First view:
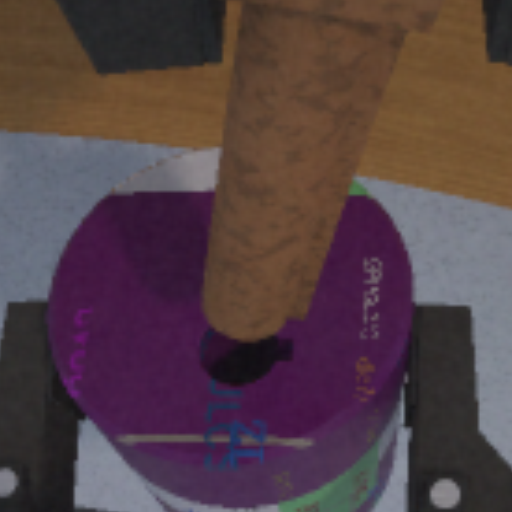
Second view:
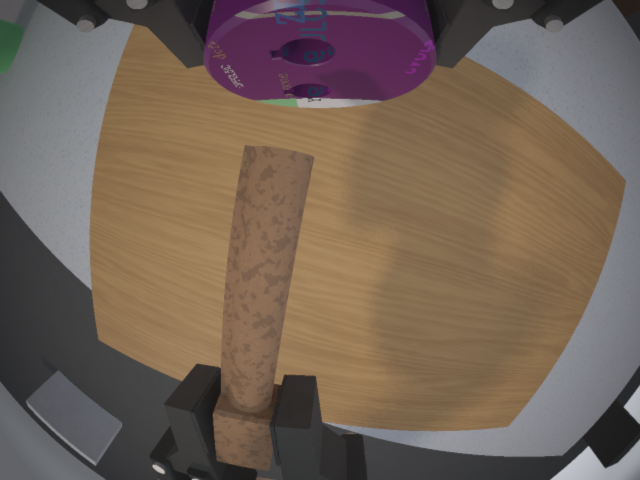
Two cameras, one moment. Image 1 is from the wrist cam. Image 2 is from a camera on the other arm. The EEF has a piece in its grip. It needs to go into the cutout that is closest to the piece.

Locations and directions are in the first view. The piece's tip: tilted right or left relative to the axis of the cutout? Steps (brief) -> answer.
Tip at (246, 301)
50 mm back along its center line: (306, 38)
If it were straight, that would be at (185, 60)
The difference has a component of 123.7 px right
At about 12.1 px/mm, that's 123.7 / 12.1 = 10.2 mm
Its rear end leans asin(10.2 / 50) = 12° that way, so its tip points left
Answer: Left
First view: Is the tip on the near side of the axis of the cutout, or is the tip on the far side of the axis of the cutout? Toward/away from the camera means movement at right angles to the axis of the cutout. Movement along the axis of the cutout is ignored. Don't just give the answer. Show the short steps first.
The first view: tip at (246, 301), cutout at (238, 347)
The second view: tip at (284, 151), cutout at (307, 53)
Let g be the gap along the axis, d the offset away from the first view's camera, and s the offset to the right in the first view
s ≈ 2.8 mm
In the first view it looks 5.6 mm out along the axis: 0.4 g + 0.92 d - 0.02 s = 5.6
In the second view it looks 18.5 mm out along the axis: 0.86 g + 0.48 d + 0.18 s = 18.5
Solving: g = 23.1 mm, d = -3.9 mm
Answer: Near side
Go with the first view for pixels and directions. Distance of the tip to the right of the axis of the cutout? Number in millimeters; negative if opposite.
+2.8
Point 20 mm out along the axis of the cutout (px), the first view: (221, 291)
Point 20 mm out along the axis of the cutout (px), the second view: (306, 138)
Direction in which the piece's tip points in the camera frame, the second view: [0.19, -0.96, -0.20]
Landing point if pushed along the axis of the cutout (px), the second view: (287, 47)
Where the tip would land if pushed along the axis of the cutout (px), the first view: (263, 366)
